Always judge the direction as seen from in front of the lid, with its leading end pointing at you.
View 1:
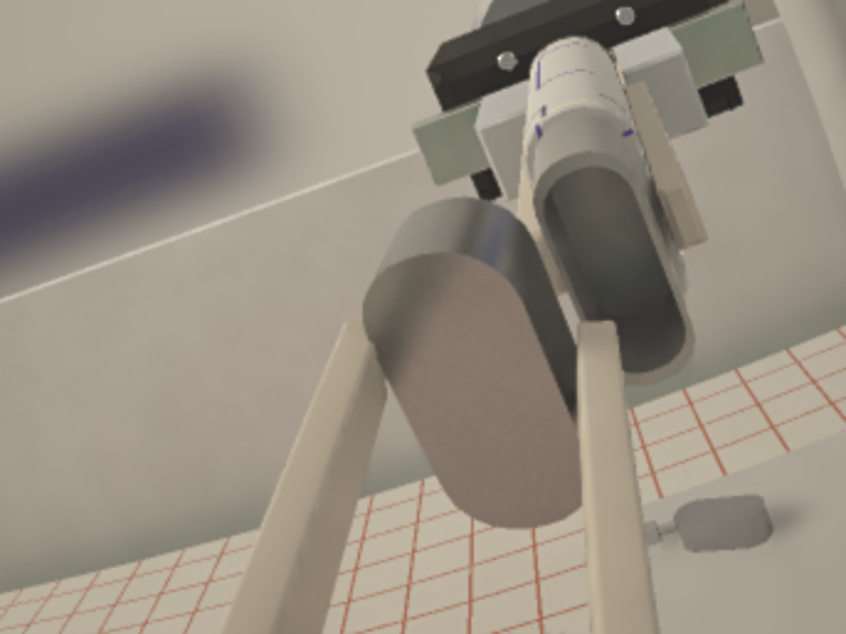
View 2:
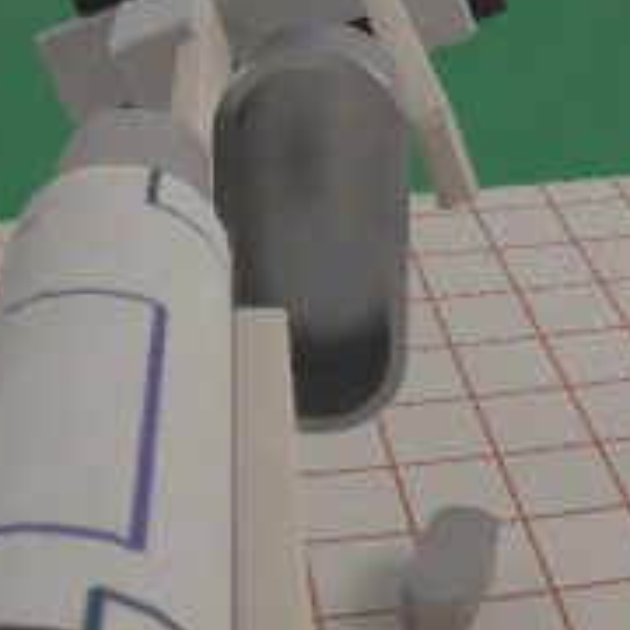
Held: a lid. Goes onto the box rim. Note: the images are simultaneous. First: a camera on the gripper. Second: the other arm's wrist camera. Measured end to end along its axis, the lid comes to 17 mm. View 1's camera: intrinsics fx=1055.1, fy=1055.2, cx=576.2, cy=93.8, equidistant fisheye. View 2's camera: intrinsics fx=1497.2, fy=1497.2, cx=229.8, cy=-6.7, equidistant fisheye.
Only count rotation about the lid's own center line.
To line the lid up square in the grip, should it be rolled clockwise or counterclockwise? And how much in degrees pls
Counterclockwise, 19°

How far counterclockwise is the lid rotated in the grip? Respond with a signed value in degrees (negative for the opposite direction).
-19
